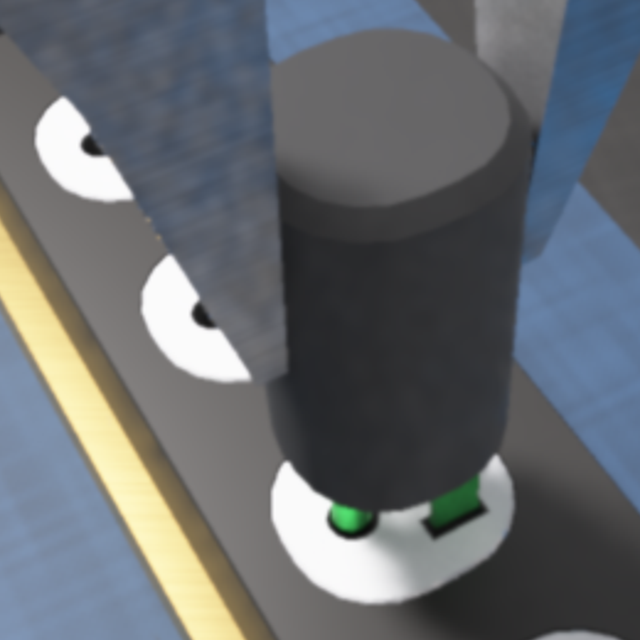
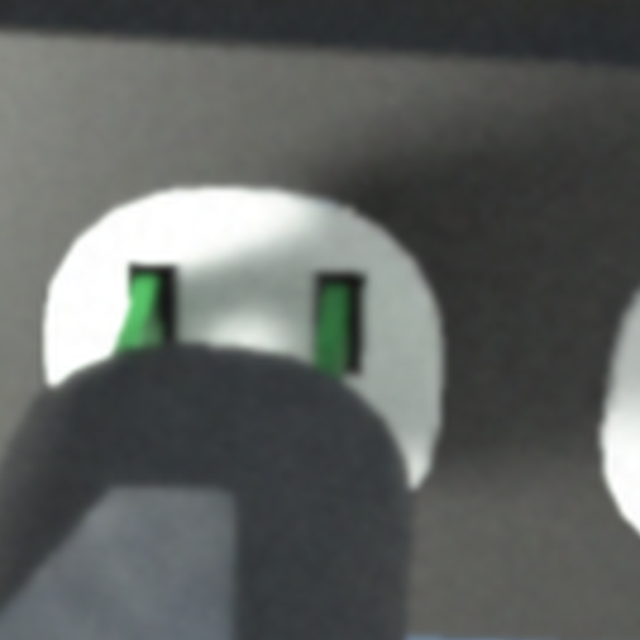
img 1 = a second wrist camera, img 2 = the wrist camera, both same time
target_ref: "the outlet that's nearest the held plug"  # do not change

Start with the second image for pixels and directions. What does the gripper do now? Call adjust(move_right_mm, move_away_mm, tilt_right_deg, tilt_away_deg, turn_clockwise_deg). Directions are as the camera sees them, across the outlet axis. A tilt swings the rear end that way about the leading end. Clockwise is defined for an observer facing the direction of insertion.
adjust(0.2, -0.1, 0, 0, 0)
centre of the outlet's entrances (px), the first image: [393, 497]
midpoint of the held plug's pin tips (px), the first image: [392, 495]
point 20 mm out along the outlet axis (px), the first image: [389, 402]
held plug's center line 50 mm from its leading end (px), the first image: [381, 211]
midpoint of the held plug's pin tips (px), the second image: [242, 383]
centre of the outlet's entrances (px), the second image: [245, 382]
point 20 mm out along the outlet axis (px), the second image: [207, 547]
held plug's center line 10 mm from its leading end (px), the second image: [224, 461]
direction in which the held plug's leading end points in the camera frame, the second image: [-0.05, -0.45, 0.89]
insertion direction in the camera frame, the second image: [-0.05, -0.45, 0.89]
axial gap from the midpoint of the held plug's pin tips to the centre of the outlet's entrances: 0.2 mm
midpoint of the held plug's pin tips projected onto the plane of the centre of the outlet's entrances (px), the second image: [242, 382]
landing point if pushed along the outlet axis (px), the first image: [392, 495]
